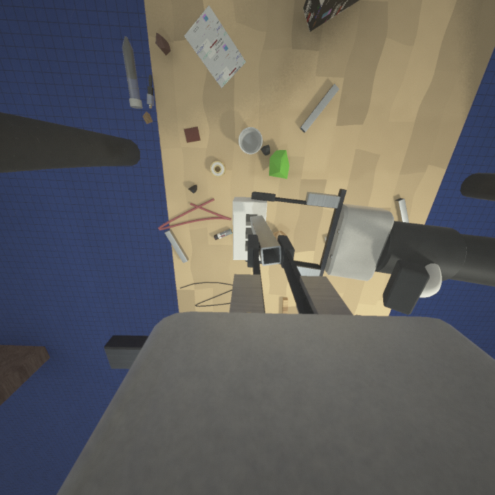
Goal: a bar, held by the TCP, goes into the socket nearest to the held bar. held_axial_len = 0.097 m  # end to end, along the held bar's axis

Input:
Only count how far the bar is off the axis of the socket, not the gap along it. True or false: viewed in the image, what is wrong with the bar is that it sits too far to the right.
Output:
True
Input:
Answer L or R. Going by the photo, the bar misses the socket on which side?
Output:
R
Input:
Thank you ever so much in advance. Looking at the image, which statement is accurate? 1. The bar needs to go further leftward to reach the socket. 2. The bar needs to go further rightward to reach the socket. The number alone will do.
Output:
1
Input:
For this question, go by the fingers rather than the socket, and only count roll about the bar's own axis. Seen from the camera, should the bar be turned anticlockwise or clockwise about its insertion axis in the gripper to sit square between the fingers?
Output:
Clockwise
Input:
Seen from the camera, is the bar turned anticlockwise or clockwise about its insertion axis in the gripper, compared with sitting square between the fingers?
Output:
Anticlockwise
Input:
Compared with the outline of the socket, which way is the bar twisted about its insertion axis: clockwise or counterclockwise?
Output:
It's twisted counterclockwise.
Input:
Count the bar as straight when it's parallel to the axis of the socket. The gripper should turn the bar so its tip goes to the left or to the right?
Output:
So the tip goes to the right.
